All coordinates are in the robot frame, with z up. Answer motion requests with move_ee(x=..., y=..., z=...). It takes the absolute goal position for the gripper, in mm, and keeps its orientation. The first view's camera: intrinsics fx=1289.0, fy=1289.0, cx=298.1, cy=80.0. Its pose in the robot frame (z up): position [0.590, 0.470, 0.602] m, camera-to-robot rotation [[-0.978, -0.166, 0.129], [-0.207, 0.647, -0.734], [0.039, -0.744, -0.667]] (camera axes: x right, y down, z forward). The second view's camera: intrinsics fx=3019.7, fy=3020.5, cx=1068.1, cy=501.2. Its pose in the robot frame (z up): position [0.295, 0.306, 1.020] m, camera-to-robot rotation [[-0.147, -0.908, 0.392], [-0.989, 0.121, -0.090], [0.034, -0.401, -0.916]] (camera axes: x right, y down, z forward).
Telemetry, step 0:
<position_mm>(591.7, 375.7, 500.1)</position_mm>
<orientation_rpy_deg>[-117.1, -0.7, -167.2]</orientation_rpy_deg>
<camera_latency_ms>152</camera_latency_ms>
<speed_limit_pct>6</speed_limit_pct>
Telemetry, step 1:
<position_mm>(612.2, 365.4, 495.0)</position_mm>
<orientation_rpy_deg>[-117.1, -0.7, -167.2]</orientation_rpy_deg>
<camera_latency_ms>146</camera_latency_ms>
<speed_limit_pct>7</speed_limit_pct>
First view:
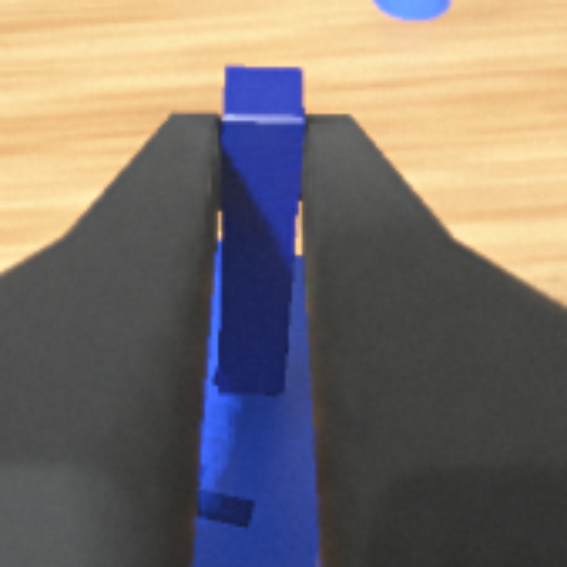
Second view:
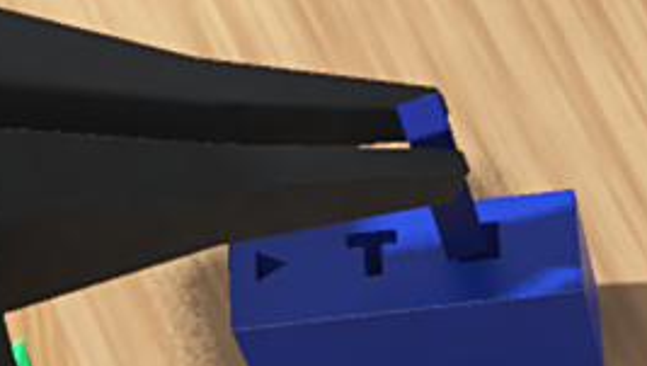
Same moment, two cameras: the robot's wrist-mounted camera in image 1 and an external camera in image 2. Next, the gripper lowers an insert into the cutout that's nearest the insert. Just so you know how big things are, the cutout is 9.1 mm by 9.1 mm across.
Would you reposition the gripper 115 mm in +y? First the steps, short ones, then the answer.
Now at (612.2, 365.4, 495.0)
Move by (0.0, 115.0, 0.0)
x: 612.2 + 0.0 = 612.2
y: 365.4 + 115.0 = 480.4
z: 495.0 + 0.0 = 495.0
Answer: move_ee(x=612.2, y=480.4, z=495.0)

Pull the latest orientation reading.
[-117.1, -0.7, -167.2]

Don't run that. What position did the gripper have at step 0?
(591.7, 375.7, 500.1)
